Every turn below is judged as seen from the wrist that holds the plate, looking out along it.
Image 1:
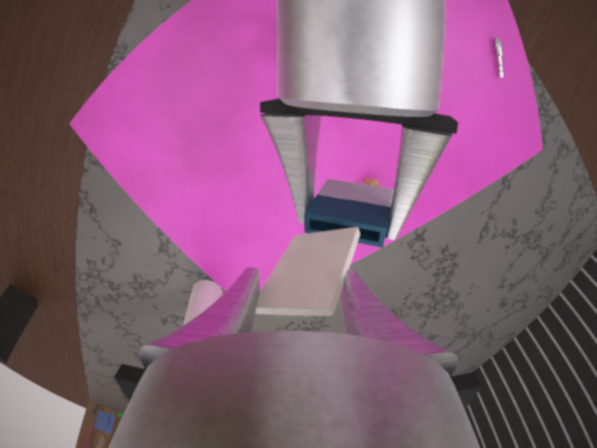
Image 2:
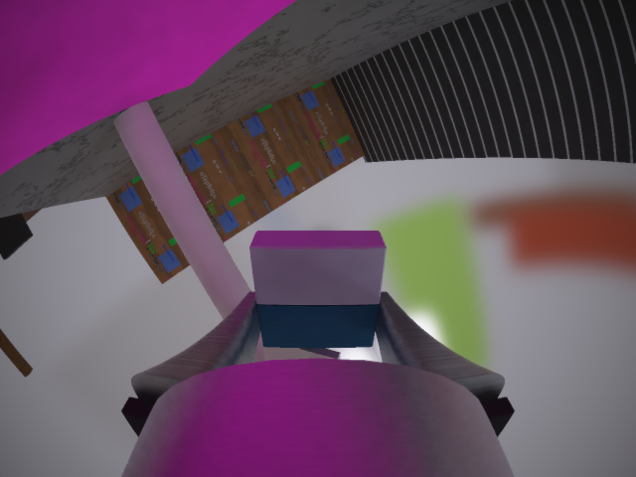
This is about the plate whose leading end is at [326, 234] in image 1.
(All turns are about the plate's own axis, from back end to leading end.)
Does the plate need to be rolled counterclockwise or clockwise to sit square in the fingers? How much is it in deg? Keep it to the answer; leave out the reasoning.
23° clockwise
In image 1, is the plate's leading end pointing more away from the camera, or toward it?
away
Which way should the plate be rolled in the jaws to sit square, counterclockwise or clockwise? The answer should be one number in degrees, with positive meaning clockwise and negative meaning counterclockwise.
23
